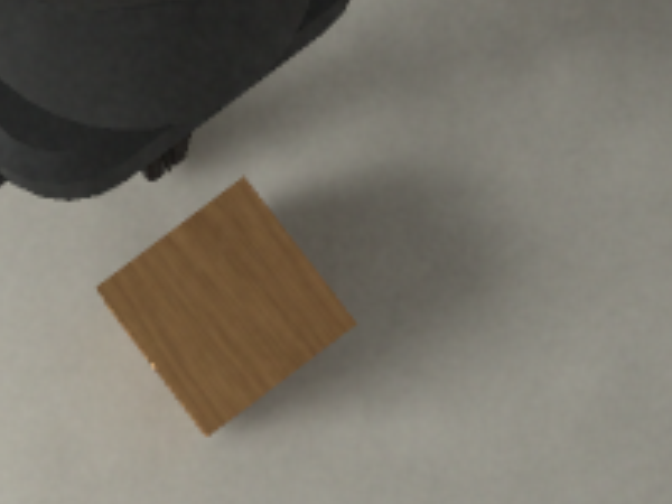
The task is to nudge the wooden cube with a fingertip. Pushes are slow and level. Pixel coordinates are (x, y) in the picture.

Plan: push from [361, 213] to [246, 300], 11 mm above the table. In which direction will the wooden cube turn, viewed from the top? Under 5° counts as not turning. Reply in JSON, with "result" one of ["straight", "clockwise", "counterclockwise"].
{"result": "straight"}

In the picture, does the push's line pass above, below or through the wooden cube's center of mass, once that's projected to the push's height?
Through it

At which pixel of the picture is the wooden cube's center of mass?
[223, 314]
